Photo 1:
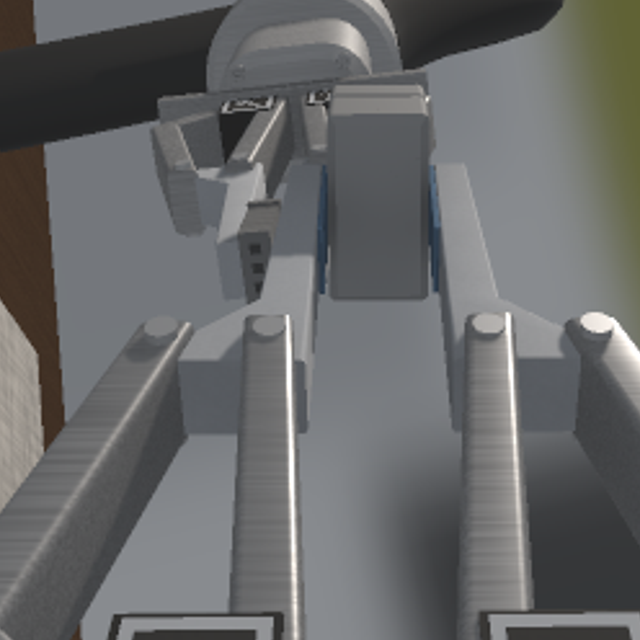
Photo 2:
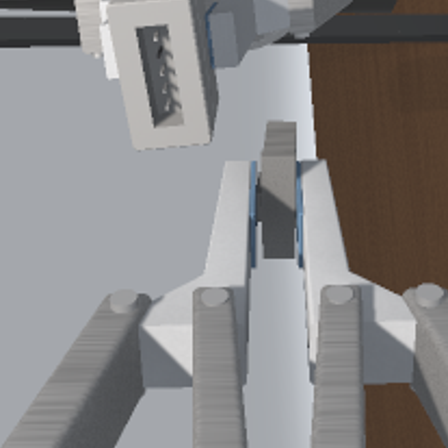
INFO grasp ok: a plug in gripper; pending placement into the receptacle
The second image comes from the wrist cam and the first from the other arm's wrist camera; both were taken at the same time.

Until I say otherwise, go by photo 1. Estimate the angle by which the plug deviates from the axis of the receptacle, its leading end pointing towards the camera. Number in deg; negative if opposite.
0
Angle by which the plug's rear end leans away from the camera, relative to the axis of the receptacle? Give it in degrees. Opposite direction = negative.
0
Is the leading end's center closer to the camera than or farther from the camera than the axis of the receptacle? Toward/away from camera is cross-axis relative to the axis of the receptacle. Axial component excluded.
Farther
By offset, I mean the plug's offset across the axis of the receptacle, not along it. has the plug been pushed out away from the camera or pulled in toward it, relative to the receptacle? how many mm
pushed out away from the camera, 28.5 mm
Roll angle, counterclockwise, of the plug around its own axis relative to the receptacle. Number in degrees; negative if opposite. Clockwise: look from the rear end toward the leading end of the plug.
-6
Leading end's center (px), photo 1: [260, 287]
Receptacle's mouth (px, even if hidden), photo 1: [378, 170]
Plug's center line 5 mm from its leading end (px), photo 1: [263, 277]
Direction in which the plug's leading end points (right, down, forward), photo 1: [-0.03, 0.21, -0.98]
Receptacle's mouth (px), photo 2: [160, 77]
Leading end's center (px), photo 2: [282, 167]
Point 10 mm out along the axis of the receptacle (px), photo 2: [154, 96]
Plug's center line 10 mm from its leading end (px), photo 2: [280, 189]
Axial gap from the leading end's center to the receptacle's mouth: 0.3 mm
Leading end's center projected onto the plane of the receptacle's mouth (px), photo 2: [282, 166]
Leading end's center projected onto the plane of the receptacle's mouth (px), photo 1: [260, 287]
